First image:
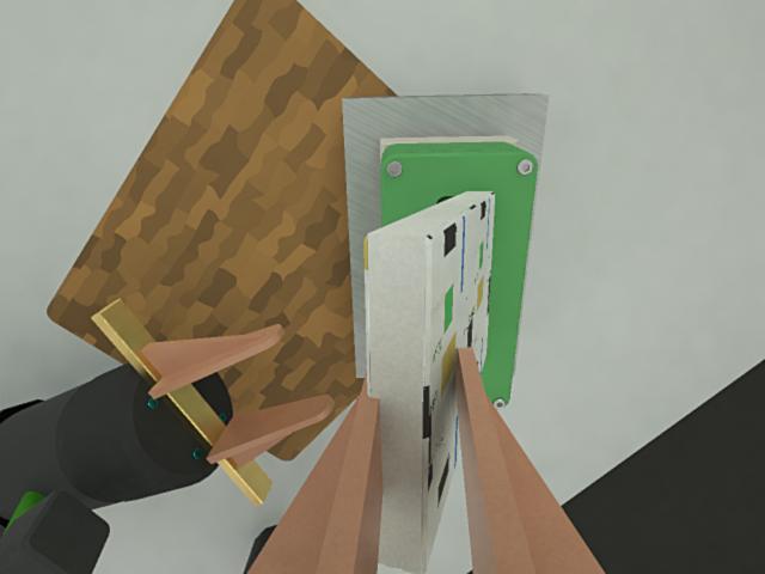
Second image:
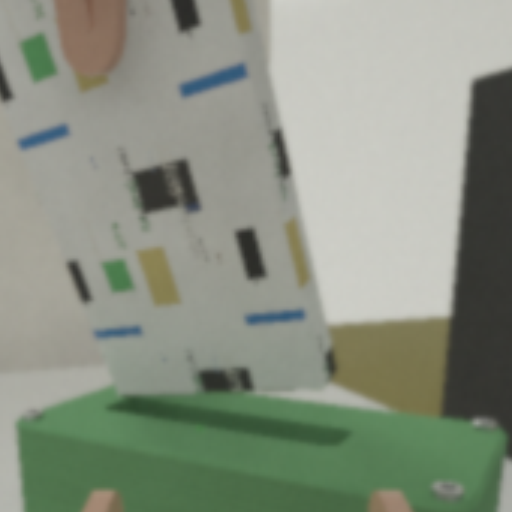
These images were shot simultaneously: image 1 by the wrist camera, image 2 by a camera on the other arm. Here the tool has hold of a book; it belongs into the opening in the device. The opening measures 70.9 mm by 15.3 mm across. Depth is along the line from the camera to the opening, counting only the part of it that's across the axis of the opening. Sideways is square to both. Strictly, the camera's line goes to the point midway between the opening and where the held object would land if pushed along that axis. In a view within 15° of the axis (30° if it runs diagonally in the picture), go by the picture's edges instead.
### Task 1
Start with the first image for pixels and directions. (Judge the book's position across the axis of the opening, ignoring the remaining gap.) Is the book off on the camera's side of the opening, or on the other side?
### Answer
the camera's side

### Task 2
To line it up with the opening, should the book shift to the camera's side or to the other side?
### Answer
the other side

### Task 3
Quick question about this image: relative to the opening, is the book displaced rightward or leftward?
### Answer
It's displaced rightward.

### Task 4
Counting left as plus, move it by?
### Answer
9.5 mm

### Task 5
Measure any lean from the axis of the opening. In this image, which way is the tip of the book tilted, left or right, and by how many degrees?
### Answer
Right, 13 degrees

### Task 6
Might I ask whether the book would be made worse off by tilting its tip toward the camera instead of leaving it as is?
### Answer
No
